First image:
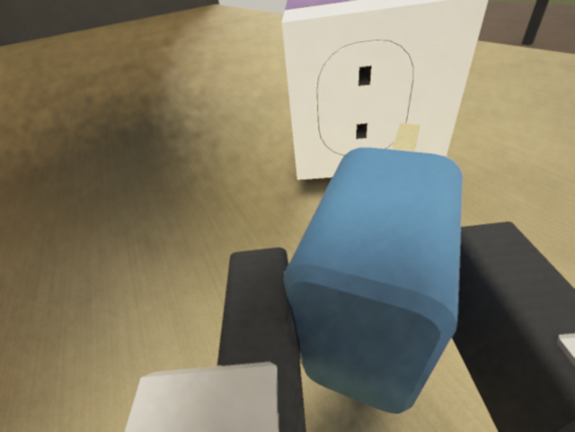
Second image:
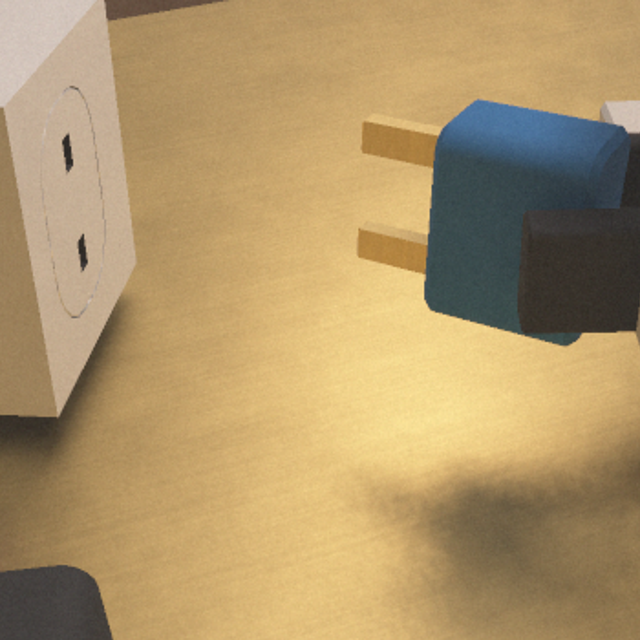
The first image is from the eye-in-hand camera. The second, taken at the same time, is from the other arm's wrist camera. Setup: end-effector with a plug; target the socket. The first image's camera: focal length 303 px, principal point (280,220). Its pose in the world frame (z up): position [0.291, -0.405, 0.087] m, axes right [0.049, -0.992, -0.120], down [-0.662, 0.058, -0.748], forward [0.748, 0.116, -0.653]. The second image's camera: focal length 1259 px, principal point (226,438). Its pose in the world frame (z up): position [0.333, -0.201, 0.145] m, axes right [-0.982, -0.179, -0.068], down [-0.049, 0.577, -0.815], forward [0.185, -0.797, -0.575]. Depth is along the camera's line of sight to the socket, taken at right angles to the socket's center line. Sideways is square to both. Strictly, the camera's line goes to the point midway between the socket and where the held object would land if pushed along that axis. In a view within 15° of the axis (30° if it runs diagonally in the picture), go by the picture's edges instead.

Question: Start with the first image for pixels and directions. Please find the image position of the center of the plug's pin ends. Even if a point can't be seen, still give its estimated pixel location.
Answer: (400,177)
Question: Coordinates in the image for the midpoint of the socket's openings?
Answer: (363,105)
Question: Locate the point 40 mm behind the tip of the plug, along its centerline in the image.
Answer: (364,320)
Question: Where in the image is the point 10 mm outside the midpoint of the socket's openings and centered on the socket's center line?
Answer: (367,115)
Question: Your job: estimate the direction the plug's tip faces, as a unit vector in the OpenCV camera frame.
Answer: [0.40, -0.67, 0.63]
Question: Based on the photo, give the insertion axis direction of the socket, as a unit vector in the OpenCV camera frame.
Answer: [0.05, -0.66, 0.75]
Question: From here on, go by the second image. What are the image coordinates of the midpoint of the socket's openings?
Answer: (75,204)
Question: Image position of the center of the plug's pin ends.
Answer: (363,187)
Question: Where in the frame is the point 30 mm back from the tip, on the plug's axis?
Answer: (511,220)
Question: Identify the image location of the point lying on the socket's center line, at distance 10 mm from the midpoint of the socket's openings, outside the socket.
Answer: (122,204)
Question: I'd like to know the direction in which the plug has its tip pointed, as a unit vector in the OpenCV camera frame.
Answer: [-0.85, -0.29, 0.43]
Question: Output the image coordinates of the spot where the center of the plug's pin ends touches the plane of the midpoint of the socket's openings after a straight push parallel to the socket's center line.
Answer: (72,183)
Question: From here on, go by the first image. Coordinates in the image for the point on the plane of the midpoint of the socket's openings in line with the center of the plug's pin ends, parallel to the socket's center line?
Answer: (363,93)
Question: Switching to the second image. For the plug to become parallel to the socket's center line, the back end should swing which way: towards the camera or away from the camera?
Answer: Away
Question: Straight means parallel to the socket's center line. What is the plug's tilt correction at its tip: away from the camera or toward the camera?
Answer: The tip needs 18° toward the camera.
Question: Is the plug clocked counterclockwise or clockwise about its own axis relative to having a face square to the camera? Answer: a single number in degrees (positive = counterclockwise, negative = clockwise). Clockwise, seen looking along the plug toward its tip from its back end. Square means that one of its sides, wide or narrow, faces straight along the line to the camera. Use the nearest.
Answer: 27
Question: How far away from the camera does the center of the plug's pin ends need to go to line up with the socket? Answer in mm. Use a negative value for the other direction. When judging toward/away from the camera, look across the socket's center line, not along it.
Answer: 2
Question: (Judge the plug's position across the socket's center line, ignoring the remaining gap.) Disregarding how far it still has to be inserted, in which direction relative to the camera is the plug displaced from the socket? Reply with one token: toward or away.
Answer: toward
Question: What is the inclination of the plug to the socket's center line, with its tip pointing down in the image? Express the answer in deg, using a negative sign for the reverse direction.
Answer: -11
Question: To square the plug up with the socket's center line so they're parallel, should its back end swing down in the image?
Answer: No
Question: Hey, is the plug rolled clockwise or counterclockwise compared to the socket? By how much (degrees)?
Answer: 0°
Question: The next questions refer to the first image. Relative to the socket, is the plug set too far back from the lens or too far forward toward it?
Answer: Too far forward toward the lens, 4 mm.
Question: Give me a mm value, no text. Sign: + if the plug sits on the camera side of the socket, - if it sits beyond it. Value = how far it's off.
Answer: 4
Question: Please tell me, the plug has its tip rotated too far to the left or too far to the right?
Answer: Too far to the right.
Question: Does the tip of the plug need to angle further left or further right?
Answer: Further left
